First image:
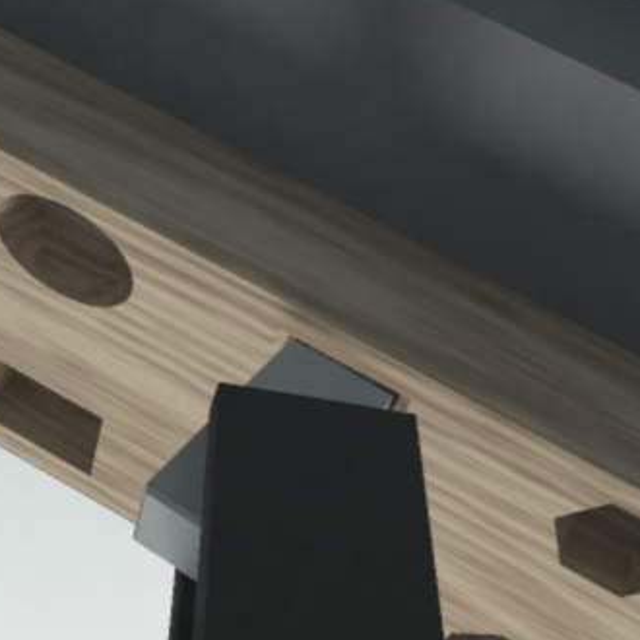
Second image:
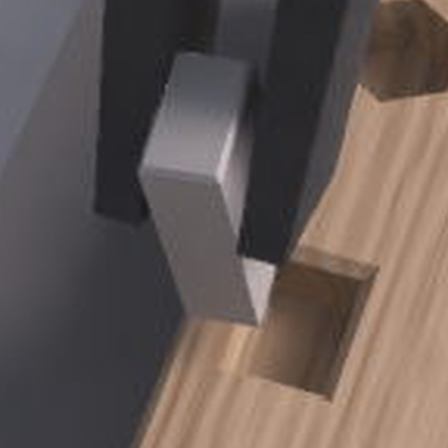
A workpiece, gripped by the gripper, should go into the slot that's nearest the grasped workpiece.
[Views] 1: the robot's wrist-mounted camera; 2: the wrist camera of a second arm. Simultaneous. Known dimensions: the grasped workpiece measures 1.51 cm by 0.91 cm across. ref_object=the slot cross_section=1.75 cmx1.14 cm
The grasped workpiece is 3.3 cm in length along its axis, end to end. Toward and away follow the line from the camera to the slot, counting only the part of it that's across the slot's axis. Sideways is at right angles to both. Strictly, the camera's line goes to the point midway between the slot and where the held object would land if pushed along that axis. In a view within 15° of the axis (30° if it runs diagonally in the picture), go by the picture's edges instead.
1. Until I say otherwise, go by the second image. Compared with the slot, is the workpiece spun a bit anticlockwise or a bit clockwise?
anticlockwise
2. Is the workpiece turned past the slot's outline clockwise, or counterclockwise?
counterclockwise
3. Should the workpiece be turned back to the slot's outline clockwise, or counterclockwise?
clockwise
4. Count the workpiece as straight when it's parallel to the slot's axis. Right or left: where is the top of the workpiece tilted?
left
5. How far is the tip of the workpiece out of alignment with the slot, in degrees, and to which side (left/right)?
8 degrees, right
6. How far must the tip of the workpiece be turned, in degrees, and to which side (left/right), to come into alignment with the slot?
8 degrees, left
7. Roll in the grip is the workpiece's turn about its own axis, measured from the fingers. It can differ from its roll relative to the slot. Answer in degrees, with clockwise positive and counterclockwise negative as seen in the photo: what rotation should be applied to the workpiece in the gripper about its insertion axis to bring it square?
+4°
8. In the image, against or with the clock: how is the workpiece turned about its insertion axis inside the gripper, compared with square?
against the clock
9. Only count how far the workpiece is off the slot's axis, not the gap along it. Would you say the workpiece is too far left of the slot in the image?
Yes
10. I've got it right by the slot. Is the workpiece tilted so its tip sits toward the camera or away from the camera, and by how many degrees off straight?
Tip away from the camera, 5°
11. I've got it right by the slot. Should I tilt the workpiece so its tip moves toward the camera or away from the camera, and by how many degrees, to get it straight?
Tip toward the camera, 5°
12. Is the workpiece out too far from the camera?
Yes
